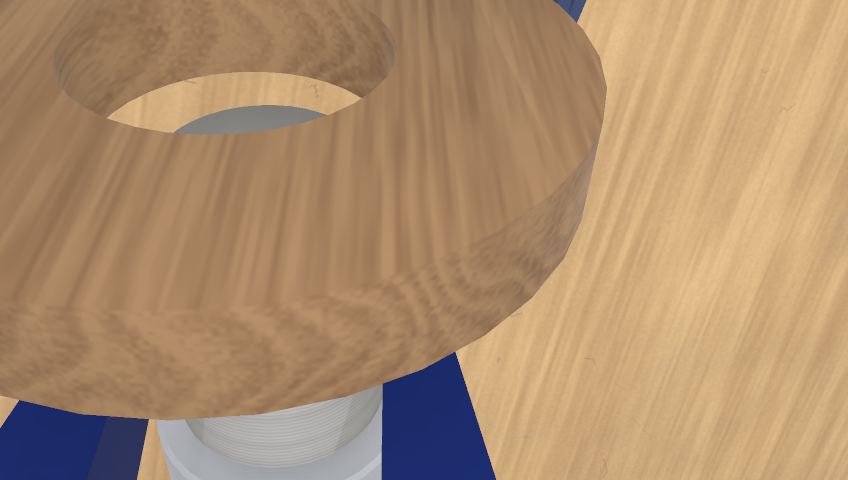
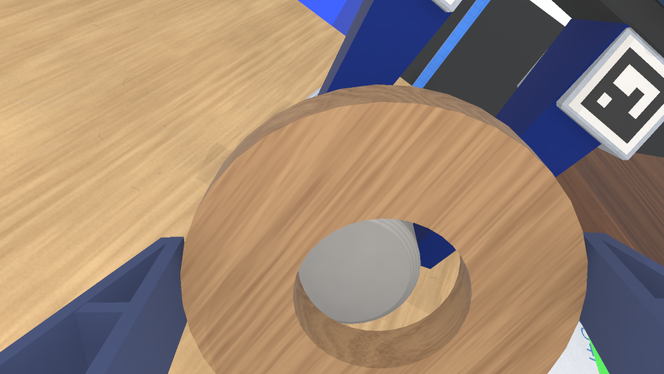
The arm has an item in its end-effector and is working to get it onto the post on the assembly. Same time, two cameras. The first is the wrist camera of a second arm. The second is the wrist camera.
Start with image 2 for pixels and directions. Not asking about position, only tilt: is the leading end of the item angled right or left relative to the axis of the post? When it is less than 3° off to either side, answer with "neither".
neither

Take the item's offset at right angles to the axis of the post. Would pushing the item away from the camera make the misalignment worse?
No

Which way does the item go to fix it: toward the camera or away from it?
Away from the camera, 5.1 mm.

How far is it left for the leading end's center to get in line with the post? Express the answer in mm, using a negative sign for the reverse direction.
4.8

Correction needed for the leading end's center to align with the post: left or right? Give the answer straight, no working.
left
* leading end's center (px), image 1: (242, 144)
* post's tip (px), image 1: (261, 159)
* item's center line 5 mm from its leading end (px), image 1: (236, 92)
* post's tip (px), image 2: (350, 272)
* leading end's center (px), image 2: (378, 264)
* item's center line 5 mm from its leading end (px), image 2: (380, 282)
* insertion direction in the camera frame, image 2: [0.02, -0.40, 0.91]
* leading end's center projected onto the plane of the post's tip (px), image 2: (376, 245)
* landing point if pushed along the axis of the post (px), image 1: (249, 202)
